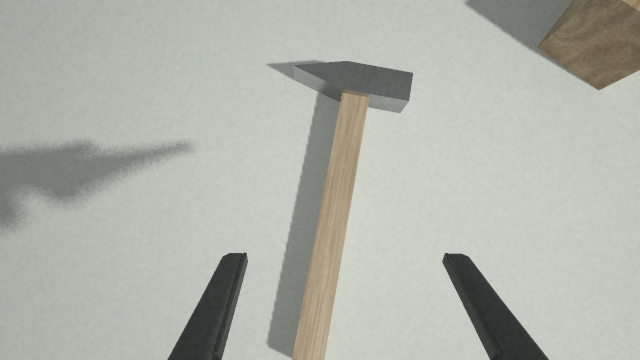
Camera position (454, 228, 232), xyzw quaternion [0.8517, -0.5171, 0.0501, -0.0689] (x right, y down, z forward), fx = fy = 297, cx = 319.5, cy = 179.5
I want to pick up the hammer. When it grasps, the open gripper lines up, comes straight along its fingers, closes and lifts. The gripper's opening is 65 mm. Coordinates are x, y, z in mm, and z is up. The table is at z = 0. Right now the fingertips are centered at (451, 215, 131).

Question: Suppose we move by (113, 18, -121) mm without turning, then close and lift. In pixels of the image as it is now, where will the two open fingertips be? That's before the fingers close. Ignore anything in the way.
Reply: (332, 102) and (414, 103)

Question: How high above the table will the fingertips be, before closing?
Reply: 10 mm

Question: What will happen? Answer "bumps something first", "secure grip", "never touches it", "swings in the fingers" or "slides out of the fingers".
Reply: secure grip
